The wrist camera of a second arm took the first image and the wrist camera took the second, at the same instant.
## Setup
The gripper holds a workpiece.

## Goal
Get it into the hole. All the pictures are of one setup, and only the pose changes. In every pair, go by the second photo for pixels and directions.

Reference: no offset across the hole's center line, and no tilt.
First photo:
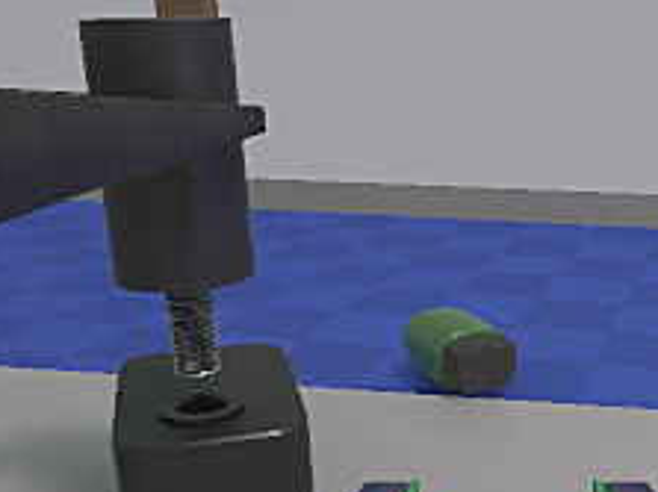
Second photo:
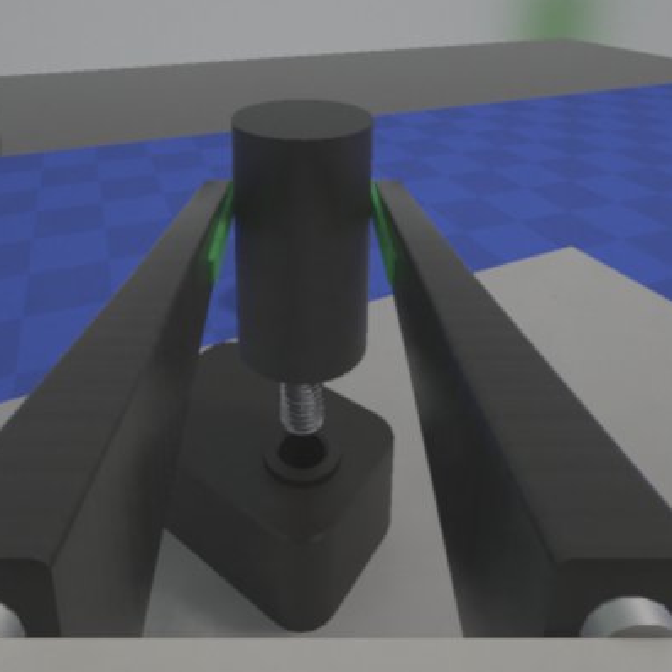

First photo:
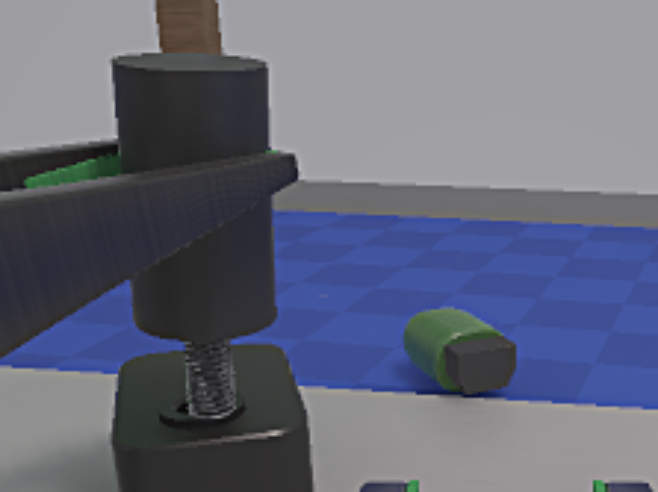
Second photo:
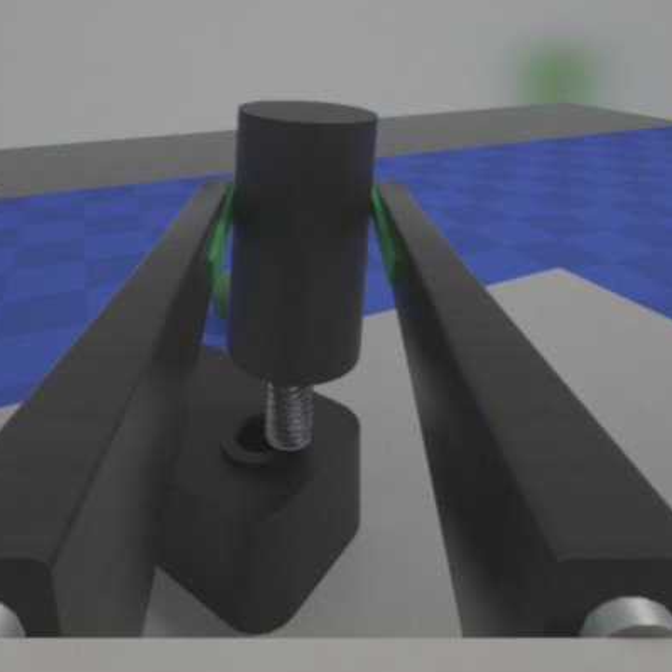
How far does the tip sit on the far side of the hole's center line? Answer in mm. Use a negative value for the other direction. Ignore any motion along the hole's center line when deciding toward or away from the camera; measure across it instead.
-2

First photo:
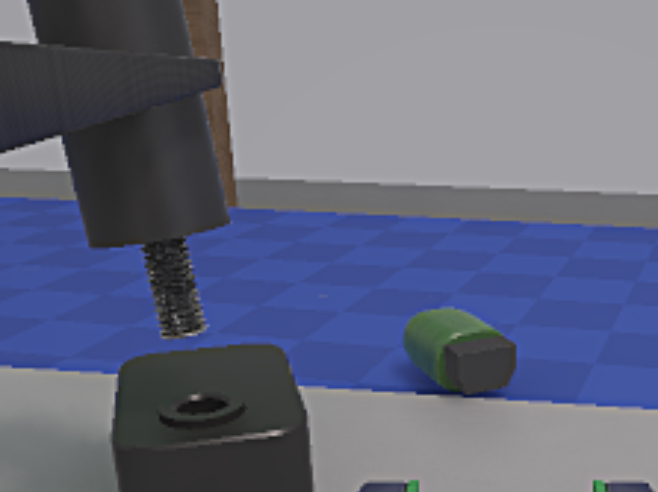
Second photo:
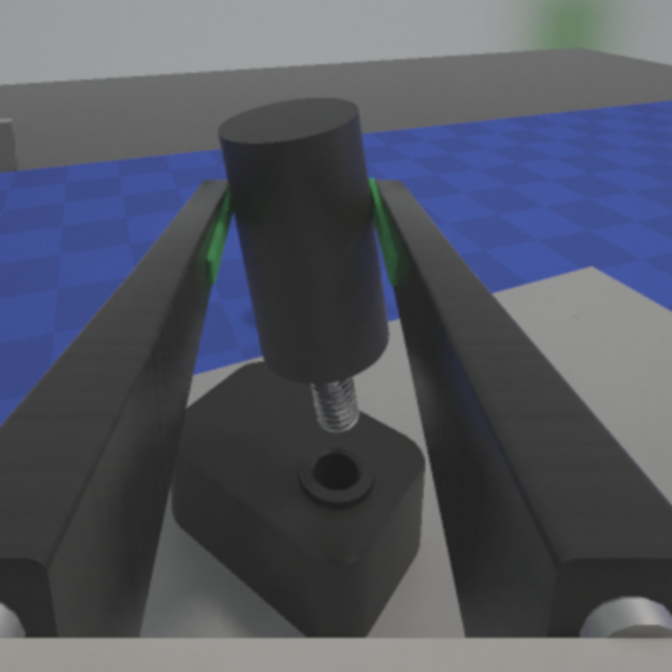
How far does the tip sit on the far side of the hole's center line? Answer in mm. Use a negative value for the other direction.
-2

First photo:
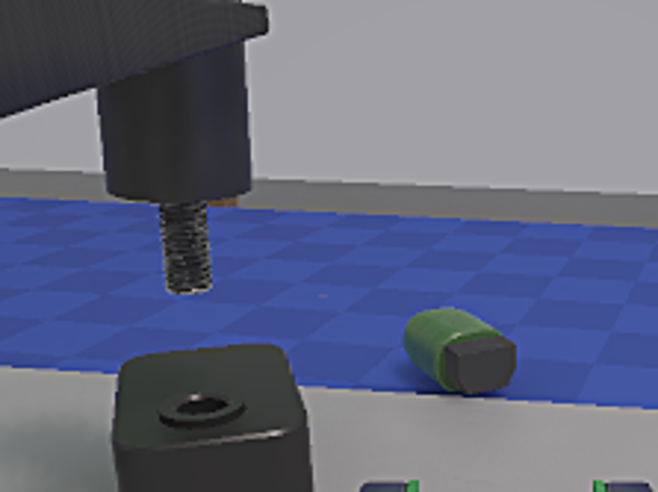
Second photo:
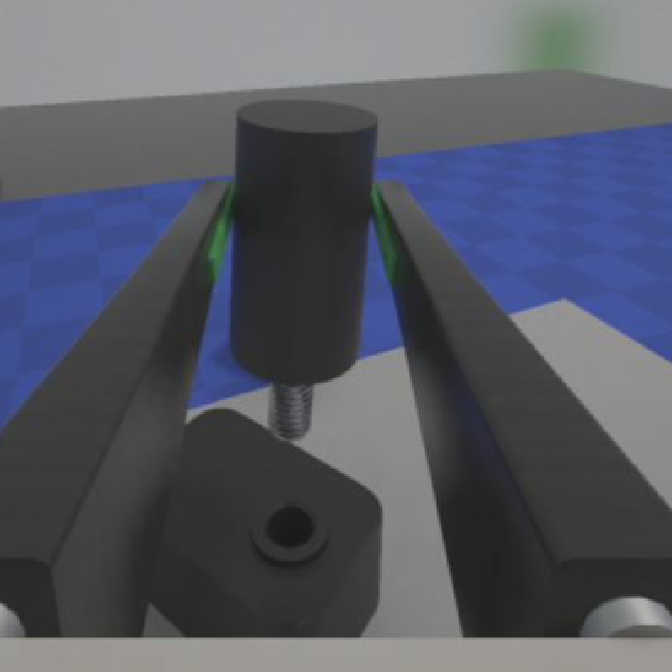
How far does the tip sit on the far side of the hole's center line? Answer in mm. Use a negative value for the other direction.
0

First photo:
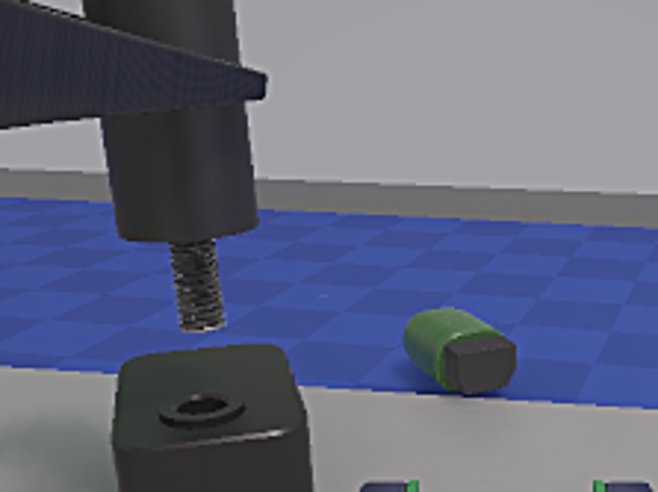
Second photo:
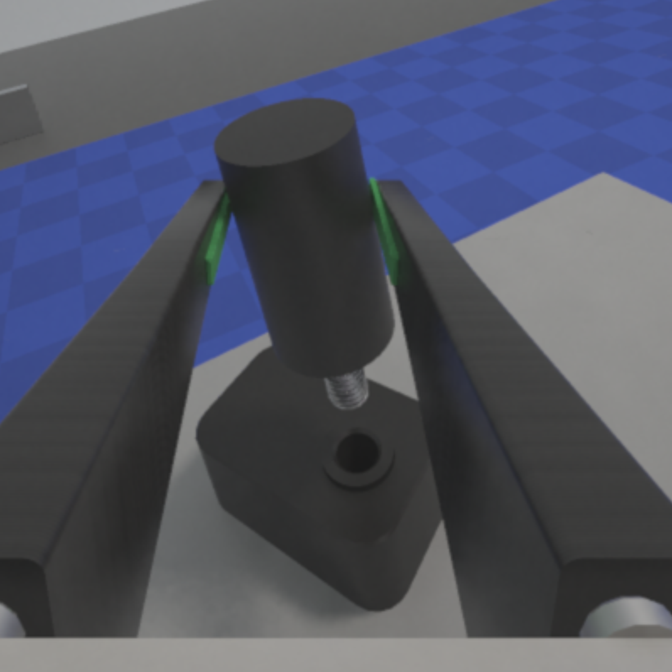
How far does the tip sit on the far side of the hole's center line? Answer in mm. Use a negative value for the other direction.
2
